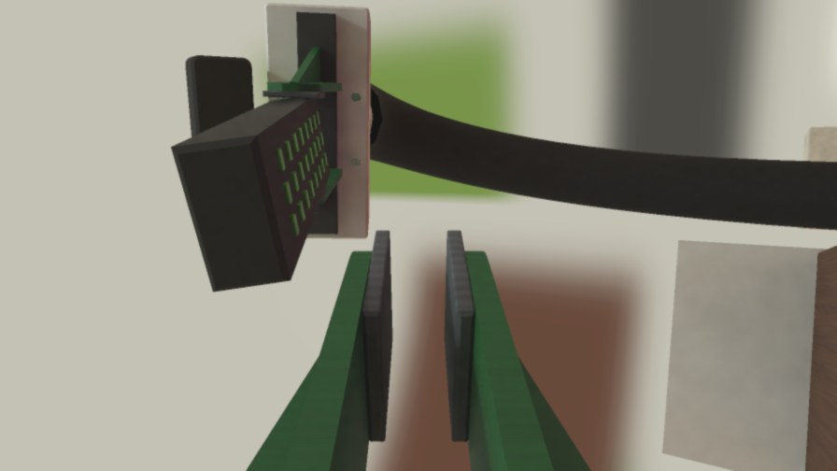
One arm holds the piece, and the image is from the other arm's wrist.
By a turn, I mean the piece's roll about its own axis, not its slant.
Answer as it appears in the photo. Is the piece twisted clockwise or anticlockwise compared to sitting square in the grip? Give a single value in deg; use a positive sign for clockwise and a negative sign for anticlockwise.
-9

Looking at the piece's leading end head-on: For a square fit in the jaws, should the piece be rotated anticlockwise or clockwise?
Clockwise
